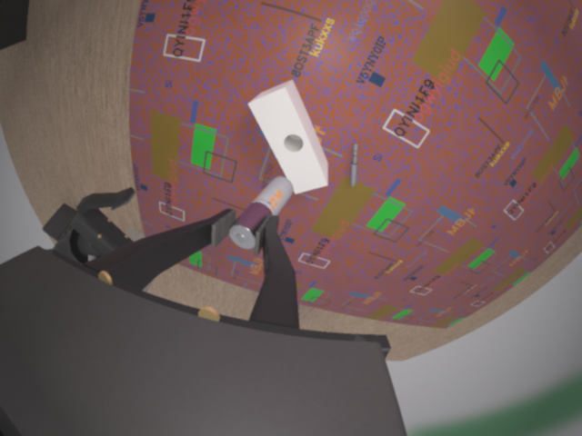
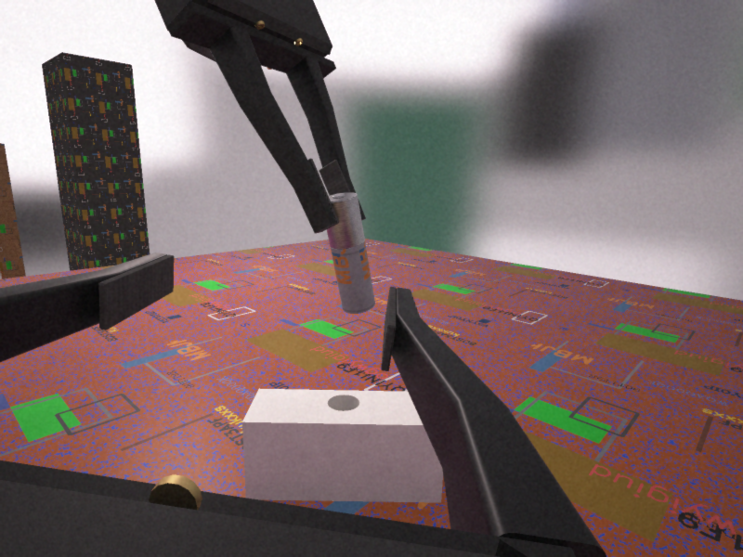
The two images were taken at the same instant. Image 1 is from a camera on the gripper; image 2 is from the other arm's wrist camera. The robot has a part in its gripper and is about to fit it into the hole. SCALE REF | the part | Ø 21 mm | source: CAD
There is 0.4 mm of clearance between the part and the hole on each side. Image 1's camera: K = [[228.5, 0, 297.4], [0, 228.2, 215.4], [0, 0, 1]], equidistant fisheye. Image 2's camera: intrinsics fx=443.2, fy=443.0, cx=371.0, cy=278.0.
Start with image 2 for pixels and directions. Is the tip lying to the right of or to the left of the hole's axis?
Right
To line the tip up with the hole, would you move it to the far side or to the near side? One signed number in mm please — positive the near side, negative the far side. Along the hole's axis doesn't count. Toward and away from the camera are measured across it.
-5
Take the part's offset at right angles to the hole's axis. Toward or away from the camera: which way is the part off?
Toward the camera
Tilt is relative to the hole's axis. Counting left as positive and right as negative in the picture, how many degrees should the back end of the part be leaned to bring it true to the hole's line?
-10.4°
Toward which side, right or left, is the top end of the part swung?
left
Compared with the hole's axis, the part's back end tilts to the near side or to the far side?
Near side
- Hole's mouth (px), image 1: [293, 143]
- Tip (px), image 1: [282, 186]
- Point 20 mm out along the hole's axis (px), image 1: [291, 151]
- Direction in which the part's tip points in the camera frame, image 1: [0.33, -0.56, 0.76]
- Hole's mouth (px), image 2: [343, 402]
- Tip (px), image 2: [358, 306]
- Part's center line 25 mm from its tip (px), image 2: [352, 269]
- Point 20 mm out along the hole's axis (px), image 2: [343, 375]
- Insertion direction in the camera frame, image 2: [-0.03, 0.97, 0.23]
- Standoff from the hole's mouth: 70 mm
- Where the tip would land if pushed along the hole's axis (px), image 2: [356, 406]
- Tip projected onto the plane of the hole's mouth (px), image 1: [292, 151]
